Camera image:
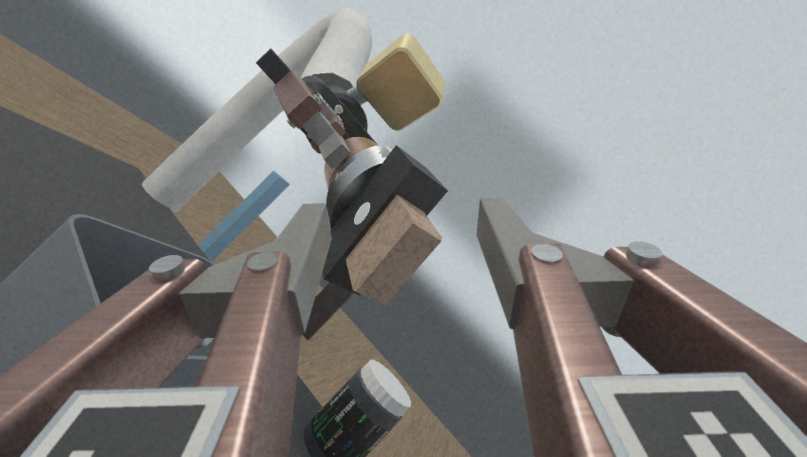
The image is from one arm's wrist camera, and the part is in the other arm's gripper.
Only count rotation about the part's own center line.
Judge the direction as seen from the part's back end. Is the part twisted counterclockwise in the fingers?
No
